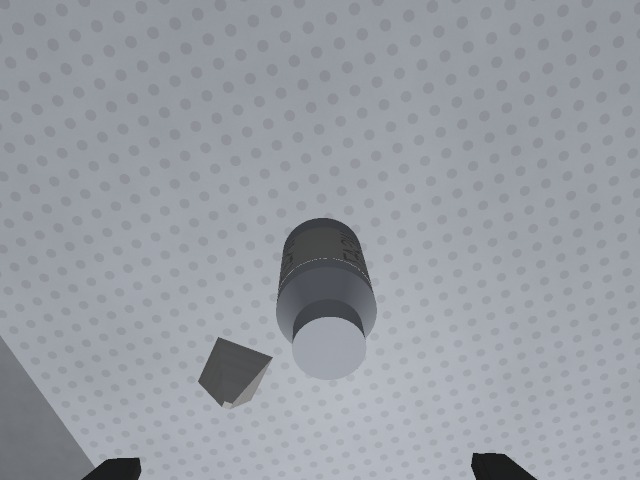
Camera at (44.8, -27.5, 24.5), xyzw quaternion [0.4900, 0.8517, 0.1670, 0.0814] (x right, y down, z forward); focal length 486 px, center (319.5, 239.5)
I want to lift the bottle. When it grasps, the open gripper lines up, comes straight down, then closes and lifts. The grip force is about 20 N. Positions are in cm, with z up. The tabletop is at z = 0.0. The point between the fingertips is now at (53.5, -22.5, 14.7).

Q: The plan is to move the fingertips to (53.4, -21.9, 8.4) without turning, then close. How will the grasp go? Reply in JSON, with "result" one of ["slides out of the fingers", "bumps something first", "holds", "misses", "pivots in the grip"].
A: {"result": "holds"}

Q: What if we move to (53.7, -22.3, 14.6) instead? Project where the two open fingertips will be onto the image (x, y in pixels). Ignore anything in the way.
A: (145, 468) and (471, 463)

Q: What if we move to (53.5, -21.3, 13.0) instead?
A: (194, 433) and (484, 430)
